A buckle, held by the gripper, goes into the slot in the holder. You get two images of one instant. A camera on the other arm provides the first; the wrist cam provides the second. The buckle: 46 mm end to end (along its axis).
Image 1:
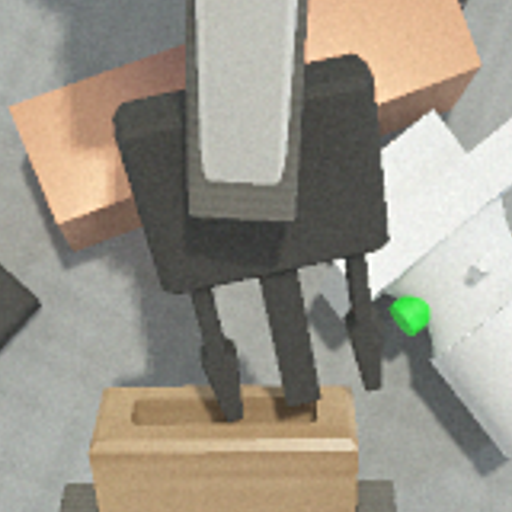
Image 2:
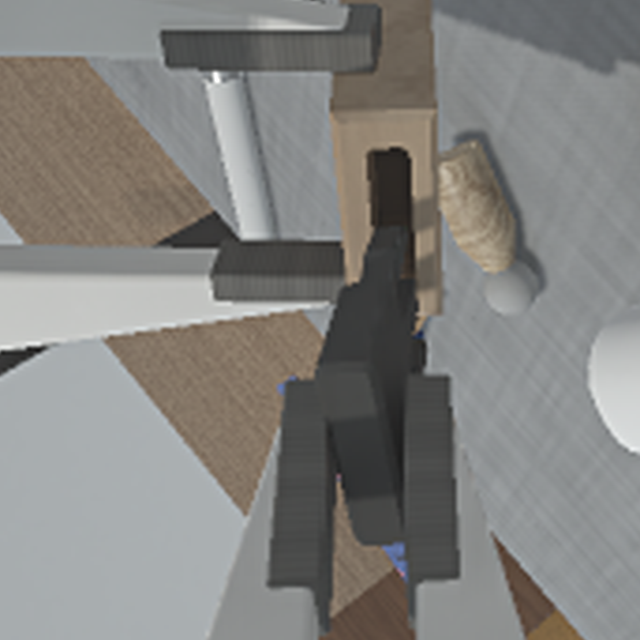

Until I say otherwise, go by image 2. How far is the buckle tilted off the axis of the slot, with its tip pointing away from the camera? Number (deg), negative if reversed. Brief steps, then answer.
Tip at [401, 292]
30 mm back along its center line: [379, 393]
If it were straight, that would be at [402, 418]
The difference has a component of 22.6 px towards the camera
At about 5.05 px/mm, that's 22.6 / 5.05 = 4.5 mm
Its rear end leans asin(4.5 / 30) = 9° that way, so its tip points away from the camera
So: 9

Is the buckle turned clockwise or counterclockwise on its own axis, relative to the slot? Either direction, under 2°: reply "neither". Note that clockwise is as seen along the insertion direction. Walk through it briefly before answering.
Across its tip, its midline runs from [385, 293] to [417, 290]
Matched to the slot, that would run from [385, 291] to [417, 292]
So it's rolled about 7° counterclockwise
So: counterclockwise

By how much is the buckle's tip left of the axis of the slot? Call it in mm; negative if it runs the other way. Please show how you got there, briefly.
Tip at [401, 292], slot at [392, 225]
Gap along the axis ≈ 2.3 mm
Pushed straight in, it lands at [401, 283]
Its miss has a component of 8.5 px right
Scale that way ≈ 6.13 px/mm
Offset = 8.5 / 6.13 = 1.4 mm
So: -1.4

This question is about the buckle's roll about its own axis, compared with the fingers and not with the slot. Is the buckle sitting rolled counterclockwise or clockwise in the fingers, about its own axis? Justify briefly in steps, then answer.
Across its tip, its midline runs from [385, 293] to [417, 290]
Square in the fingers, that would run from [385, 292] to [417, 292]
So it's rolled about 7° counterclockwise
So: counterclockwise

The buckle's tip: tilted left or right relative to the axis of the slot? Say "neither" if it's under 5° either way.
right

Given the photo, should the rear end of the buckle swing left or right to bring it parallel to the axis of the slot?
right

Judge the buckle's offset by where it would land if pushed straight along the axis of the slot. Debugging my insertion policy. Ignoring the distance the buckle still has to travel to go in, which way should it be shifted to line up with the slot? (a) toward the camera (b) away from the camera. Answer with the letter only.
a

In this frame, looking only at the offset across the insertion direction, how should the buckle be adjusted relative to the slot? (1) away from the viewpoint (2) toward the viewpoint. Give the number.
2
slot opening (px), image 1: [225, 410]
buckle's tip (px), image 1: [302, 394]
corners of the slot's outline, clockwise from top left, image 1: [134, 398], [316, 396], [317, 423], [129, 425]
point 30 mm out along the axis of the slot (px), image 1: [212, 222]
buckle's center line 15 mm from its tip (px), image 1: [285, 313]
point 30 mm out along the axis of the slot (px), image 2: [392, 347]
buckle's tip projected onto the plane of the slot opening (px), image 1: [302, 406]

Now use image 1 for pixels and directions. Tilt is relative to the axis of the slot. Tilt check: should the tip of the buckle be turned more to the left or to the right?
left

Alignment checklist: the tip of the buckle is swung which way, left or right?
right

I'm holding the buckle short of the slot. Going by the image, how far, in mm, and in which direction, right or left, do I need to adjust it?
11.7 mm, left

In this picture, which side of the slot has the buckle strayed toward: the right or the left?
It has strayed toward the right.
